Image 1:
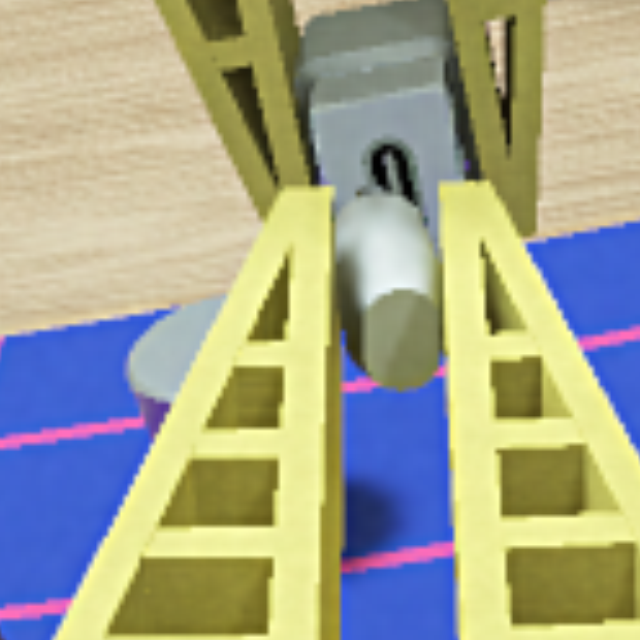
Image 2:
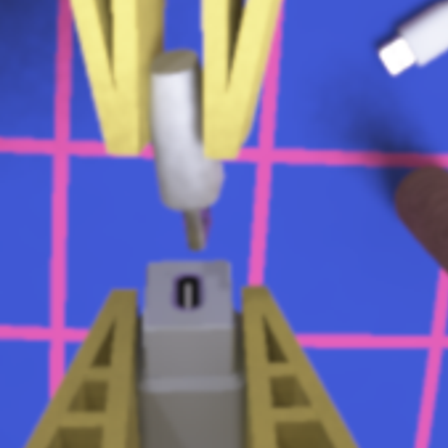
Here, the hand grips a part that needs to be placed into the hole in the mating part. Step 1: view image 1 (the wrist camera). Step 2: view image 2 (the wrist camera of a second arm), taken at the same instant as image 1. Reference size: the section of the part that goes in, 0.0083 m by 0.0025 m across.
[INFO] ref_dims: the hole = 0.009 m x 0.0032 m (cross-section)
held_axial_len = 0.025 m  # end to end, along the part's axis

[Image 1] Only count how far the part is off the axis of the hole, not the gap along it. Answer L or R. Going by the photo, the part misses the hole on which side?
L
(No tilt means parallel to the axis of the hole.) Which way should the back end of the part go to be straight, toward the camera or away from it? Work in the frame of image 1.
Away from the camera, by 3.9°.
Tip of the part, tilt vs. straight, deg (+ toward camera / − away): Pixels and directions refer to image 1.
-3.9°
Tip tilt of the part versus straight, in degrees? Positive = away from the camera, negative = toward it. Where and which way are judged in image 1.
+3.9°
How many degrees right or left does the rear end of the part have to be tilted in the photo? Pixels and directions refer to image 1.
5.3° left.
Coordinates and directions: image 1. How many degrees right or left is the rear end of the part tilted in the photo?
5.3° right.
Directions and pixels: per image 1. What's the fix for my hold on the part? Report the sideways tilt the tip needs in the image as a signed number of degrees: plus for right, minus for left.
5.3°
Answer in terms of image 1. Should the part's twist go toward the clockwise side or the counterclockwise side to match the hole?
counterclockwise
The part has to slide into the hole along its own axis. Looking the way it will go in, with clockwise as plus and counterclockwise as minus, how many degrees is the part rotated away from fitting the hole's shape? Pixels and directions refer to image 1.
+8.9°
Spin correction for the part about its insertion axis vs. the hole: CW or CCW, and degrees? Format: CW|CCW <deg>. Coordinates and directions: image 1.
CCW 8.9
